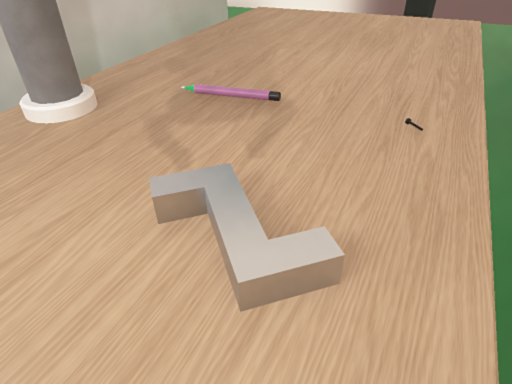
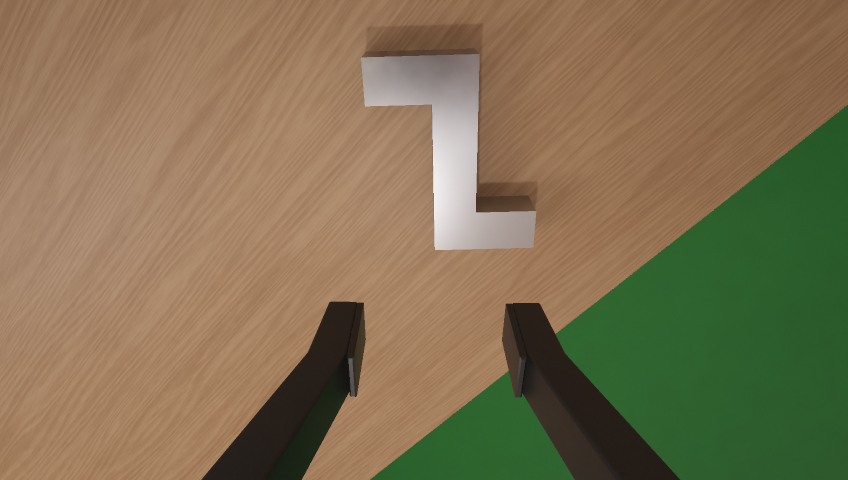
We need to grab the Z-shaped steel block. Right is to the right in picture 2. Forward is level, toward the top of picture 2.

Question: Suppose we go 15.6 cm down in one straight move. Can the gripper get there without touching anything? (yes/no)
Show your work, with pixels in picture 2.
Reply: Path of the gripper's tip: [434, 321] to [428, 164]
Height above the table: 20.1 cm to 4.5 cm
Nothing is in the way.
Answer: yes
